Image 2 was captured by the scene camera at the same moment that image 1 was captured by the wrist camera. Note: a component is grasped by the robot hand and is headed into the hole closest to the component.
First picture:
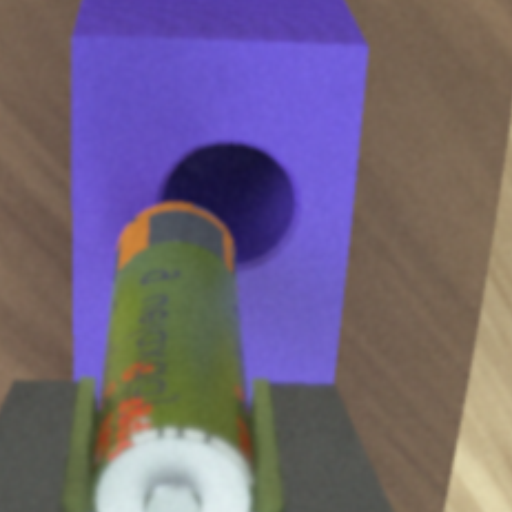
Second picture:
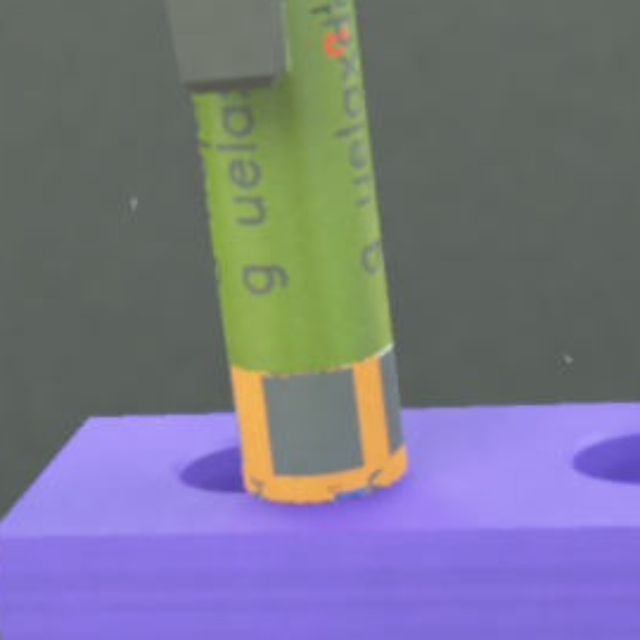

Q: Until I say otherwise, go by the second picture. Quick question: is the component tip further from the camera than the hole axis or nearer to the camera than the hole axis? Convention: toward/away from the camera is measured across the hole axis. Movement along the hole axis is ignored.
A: Nearer

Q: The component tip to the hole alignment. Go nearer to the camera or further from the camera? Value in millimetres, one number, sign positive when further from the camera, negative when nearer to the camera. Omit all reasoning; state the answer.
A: 7.3

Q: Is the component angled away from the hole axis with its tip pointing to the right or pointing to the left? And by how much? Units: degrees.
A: 2.2° right

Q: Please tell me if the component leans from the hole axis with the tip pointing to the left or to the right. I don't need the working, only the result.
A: Right

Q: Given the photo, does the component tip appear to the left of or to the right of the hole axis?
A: Right

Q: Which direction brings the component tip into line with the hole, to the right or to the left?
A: Left
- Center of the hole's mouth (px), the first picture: (228, 207)
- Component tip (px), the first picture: (175, 256)
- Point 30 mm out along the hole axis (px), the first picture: (241, 335)
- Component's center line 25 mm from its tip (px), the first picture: (174, 357)
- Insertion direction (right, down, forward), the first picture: [-0.01, -0.47, 0.88]
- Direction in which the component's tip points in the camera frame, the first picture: [0.00, -0.44, 0.90]
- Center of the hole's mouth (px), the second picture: (267, 461)
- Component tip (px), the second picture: (326, 477)
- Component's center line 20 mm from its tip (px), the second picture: (298, 256)
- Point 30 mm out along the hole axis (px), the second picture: (238, 135)
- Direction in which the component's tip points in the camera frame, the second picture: [0.12, 0.97, 0.23]
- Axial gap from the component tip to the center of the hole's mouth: 0.4 mm
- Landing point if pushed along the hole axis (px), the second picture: (326, 482)
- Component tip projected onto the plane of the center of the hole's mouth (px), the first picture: (175, 254)

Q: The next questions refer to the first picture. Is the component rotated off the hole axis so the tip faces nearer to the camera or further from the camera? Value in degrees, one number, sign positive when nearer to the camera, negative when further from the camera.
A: -2.2

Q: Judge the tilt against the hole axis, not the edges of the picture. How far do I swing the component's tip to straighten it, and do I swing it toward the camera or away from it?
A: 2.2°, toward the camera
